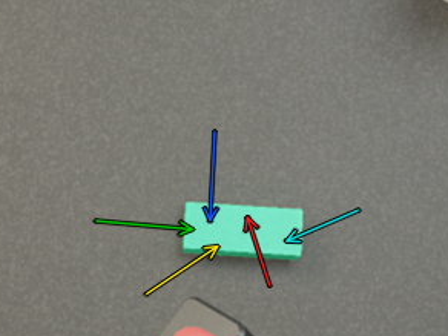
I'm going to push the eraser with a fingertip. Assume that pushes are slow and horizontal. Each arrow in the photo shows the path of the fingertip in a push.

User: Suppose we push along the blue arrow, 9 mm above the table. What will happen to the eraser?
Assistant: It slides, and turns counterclockwise by about 25° (seen from above).
